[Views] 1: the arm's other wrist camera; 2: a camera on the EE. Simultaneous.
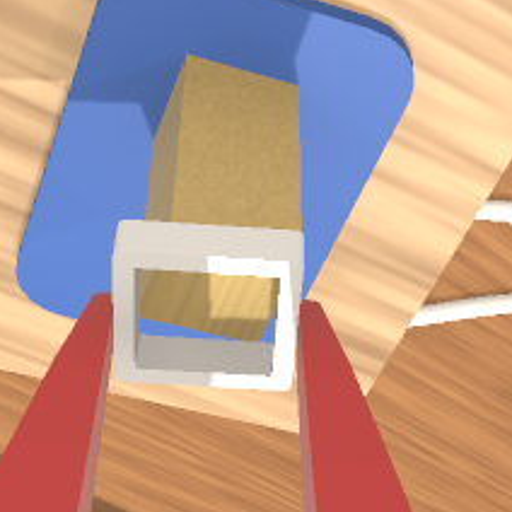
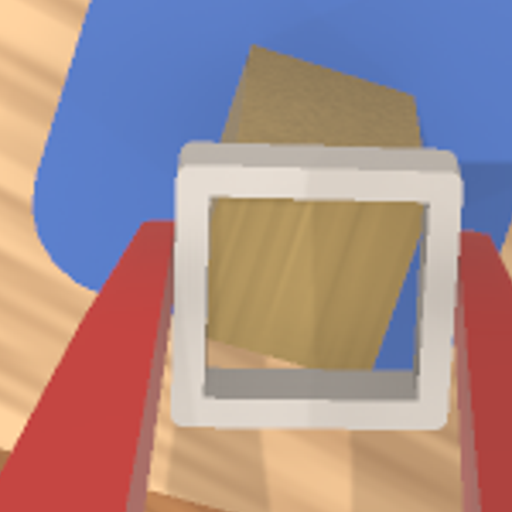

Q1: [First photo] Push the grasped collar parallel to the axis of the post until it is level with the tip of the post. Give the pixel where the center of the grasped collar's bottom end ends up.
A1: [209, 286]
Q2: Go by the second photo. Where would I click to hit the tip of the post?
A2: [302, 267]
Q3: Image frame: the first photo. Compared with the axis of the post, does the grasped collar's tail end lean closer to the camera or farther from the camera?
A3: Closer
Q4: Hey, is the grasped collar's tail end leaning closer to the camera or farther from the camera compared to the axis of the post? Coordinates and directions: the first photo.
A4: Closer
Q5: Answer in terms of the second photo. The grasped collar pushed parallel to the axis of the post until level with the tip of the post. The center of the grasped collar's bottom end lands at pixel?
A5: [314, 270]
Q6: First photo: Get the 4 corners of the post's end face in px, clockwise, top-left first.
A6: [171, 226], [301, 258], [258, 344], [134, 315]
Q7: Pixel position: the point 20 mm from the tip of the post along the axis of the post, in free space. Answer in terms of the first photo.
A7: [211, 387]
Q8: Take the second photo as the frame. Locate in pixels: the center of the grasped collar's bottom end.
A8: [314, 273]
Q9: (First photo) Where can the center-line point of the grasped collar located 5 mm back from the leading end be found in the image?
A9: [206, 313]
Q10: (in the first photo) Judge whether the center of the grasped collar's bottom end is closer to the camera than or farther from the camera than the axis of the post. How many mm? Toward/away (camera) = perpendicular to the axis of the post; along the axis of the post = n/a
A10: Closer, 0.3 mm
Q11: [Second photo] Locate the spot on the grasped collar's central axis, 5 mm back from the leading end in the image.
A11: [315, 292]
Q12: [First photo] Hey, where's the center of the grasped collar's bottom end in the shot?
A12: [208, 290]
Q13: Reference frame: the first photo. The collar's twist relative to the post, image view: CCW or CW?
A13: CCW
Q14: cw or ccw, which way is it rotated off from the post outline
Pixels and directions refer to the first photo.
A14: ccw
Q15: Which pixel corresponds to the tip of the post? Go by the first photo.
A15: [216, 287]
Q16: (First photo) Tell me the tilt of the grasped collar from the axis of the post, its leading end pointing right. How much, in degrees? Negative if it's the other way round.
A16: 1
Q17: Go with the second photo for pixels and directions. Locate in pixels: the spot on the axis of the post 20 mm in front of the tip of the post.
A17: [300, 339]
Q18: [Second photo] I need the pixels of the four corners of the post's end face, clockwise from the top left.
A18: [236, 144], [431, 204], [367, 384], [175, 329]
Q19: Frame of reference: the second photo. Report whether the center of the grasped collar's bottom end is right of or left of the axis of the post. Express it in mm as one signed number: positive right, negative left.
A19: 1.2
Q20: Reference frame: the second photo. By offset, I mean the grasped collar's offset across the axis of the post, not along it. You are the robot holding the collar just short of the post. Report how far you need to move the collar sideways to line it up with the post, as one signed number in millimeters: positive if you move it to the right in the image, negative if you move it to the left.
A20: -1.2 mm
